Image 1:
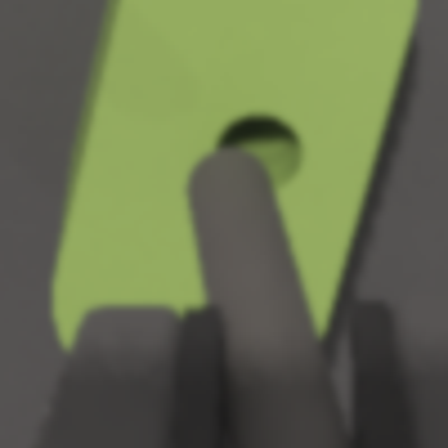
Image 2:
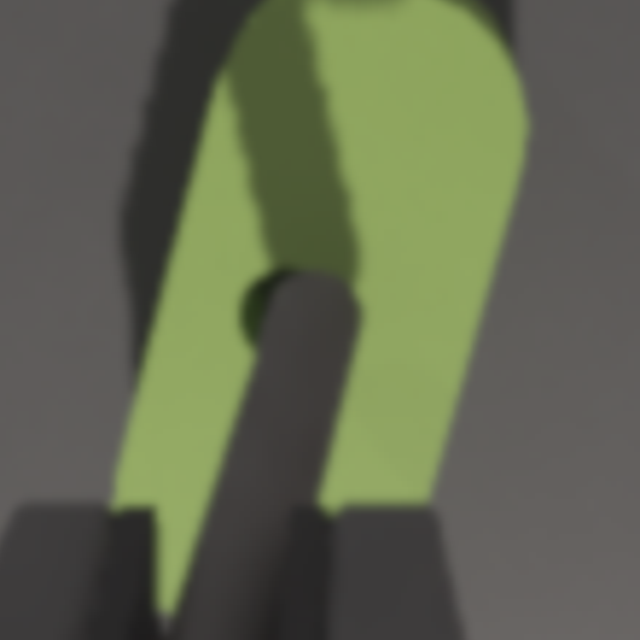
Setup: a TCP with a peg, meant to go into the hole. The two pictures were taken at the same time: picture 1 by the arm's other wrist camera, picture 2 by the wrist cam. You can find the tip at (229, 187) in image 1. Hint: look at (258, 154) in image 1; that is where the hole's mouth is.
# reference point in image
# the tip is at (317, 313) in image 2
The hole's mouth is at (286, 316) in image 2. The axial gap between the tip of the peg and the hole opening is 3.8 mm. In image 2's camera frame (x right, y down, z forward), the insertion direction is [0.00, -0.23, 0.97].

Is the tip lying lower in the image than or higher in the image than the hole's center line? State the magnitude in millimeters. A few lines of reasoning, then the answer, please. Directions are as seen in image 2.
Tip at (317, 313), hole at (286, 316)
Gap along the axis ≈ 3.8 mm
Pushed straight in, it lands at (318, 304)
Its miss has a component of 11.8 px toward the top of the picture
Scale that way ≈ 14.87 px/mm
Offset = 11.8 / 14.87 = 0.8 mm
Answer: 0.8 mm higher
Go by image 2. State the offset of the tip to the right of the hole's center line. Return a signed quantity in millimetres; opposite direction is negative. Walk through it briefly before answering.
Tip at (317, 313), hole at (286, 316)
Gap along the axis ≈ 3.8 mm
Pushed straight in, it lands at (318, 304)
Its miss has a component of 32.5 px to the right
Scale that way ≈ 14.9 px/mm
Offset = 32.5 / 14.9 = 2.2 mm
Answer: 2.2
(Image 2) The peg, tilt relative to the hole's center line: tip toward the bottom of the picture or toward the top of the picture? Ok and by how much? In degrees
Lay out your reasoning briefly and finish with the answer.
Tip at (317, 313)
30 mm back along its center line: (264, 501)
If it were straight, that would be at (301, 402)
The difference has a component of 101.8 px toward the bottom of the picture
At about 17.24 px/mm, that's 101.8 / 17.24 = 5.9 mm
Its rear end leans asin(5.9 / 30) = 11° that way, so its tip points toward the top of the picture
Answer: 11° up
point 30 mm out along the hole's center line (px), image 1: (261, 362)
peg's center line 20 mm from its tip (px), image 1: (248, 268)
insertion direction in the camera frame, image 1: [0.02, -0.40, 0.92]
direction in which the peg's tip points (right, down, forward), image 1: [-0.04, -0.20, 0.98]
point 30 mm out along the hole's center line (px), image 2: (265, 402)
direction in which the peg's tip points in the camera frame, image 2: [0.07, -0.42, 0.91]
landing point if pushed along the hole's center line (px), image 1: (229, 164)
